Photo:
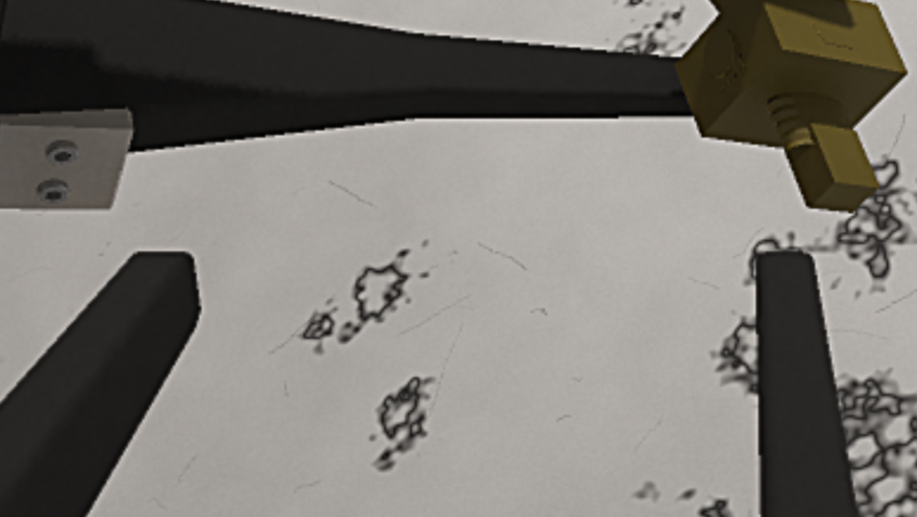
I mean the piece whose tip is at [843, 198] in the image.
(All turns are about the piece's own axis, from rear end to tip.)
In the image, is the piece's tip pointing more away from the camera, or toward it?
Toward

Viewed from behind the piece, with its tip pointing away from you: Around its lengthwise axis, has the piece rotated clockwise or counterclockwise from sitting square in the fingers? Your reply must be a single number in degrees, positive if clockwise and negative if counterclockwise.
-9.4

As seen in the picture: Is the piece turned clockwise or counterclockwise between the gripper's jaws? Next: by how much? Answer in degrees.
Clockwise, 9.4 degrees
